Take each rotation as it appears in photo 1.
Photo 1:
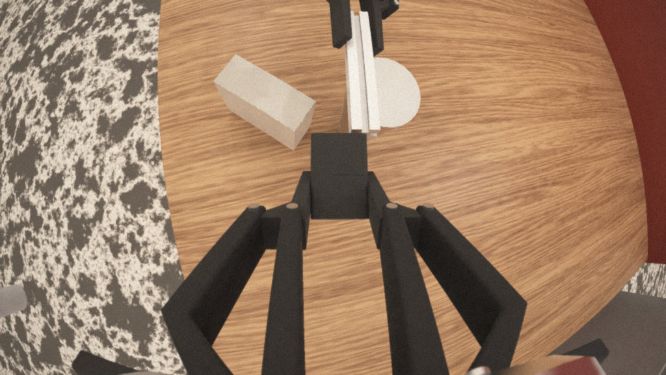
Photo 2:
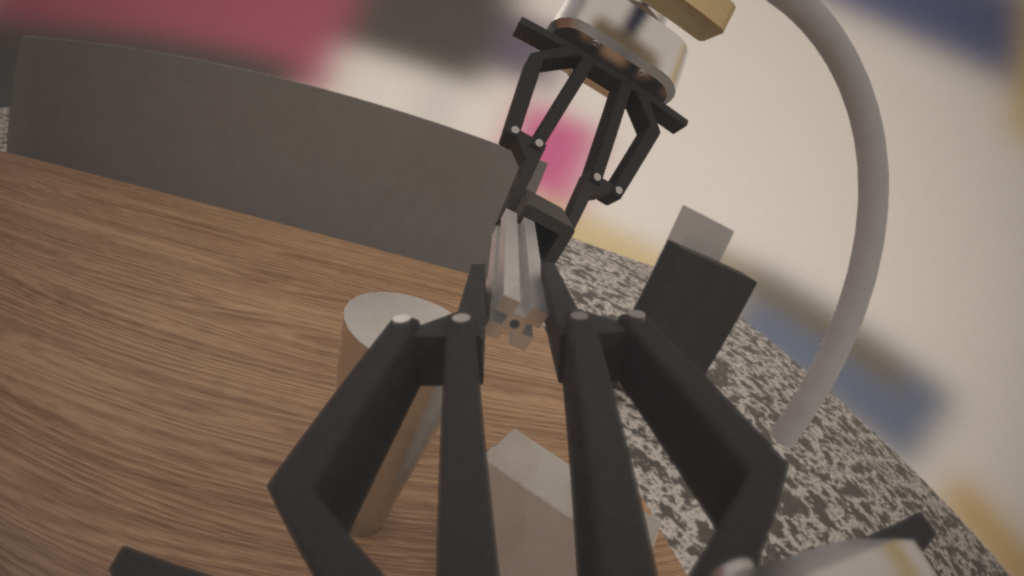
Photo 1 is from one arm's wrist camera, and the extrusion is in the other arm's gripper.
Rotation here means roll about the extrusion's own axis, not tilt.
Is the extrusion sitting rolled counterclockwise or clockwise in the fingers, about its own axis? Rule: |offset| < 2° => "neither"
Counterclockwise
